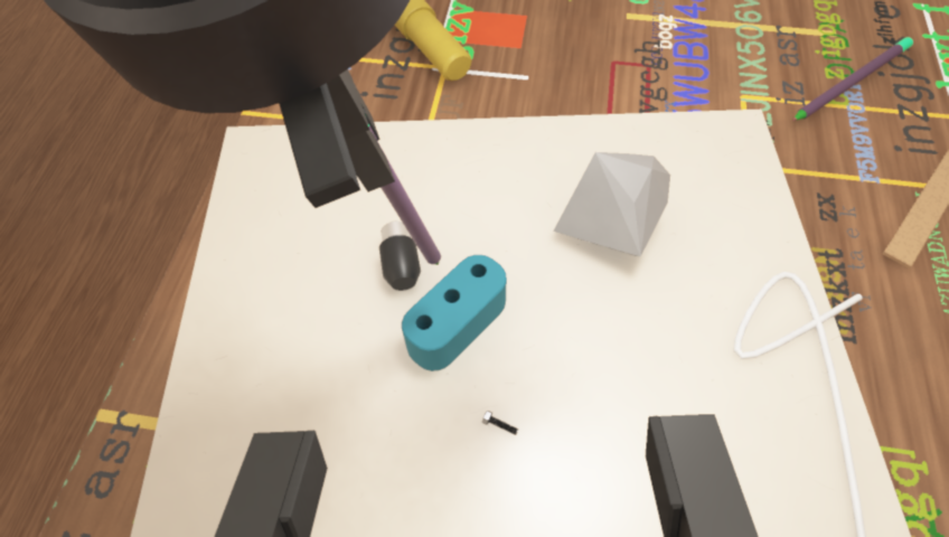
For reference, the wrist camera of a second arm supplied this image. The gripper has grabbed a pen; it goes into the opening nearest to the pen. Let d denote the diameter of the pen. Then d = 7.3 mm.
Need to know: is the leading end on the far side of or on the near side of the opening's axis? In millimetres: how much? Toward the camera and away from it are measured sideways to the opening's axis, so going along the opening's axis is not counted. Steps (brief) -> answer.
Leading end at (437, 264), opening at (451, 295)
Gap along the axis ≈ 36.7 mm
Pushed straight in, it lands at (443, 302)
Its miss has a component of 5.9 px to the near side
Scale that way ≈ 1.71 px/mm
Offset = 5.9 / 1.71 = 3.5 mm
Final answer: 3.5 mm to the near side
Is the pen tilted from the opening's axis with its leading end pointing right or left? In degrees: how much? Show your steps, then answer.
Leading end at (437, 264)
50 mm back along its center line: (410, 218)
If it were straight, that would be at (429, 198)
The difference has a component of 20.8 px left
At about 2.52 px/mm, that's 20.8 / 2.52 = 8.3 mm
Its top leans asin(8.3 / 50) = 10° that way, so its leading end points right
Final answer: 10 degrees right
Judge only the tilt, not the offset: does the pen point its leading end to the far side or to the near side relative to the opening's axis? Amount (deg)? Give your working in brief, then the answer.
Leading end at (437, 264)
50 mm back along its center line: (410, 218)
If it were straight, that would be at (429, 198)
The difference has a component of 15.3 px to the near side
At about 2.01 px/mm, that's 15.3 / 2.01 = 7.6 mm
Its top leans asin(7.6 / 50) = 9° that way, so its leading end points to the far side
Final answer: 9 degrees to the far side
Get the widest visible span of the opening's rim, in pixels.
16
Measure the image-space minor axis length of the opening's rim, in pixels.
14
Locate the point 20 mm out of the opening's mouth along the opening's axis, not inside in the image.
(449, 275)
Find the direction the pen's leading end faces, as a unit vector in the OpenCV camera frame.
[0.16, 0.37, 0.91]
